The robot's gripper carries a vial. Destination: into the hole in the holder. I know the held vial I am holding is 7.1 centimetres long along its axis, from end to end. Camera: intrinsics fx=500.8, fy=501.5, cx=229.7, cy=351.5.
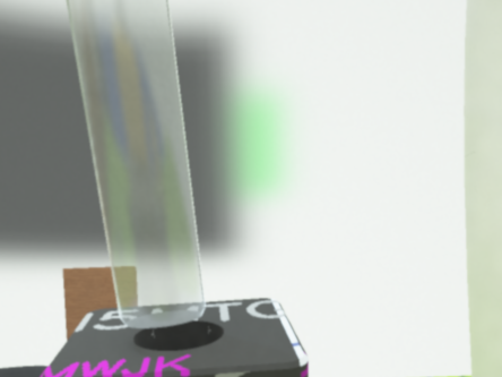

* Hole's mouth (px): (178, 334)
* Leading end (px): (164, 318)
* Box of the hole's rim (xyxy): [133, 320, 223, 351]
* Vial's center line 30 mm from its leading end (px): (126, 59)
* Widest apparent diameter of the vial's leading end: 77 px
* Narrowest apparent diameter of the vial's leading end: 15 px
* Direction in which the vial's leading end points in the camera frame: [0.11, 0.96, 0.27]
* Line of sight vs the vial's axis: 79°
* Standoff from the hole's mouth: 2.6 mm
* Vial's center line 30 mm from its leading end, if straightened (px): (134, 51)
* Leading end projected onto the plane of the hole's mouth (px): (166, 337)
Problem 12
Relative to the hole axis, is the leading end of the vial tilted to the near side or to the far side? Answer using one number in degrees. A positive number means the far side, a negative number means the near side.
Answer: -6
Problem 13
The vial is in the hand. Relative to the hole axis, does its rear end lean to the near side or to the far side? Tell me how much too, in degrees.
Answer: Far side, 6°
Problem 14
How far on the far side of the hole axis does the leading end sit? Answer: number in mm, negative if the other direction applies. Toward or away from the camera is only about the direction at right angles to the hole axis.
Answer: -0.8
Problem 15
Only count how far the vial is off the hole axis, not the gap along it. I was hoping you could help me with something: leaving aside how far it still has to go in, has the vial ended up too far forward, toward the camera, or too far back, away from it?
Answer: forward
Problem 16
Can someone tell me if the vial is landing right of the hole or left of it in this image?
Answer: It's landing left of it.
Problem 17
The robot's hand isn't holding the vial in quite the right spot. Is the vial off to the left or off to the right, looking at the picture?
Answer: It's off to the left.
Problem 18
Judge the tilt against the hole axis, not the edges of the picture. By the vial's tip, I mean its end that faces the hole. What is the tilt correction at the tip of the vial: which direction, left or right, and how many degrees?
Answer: Left, 2°
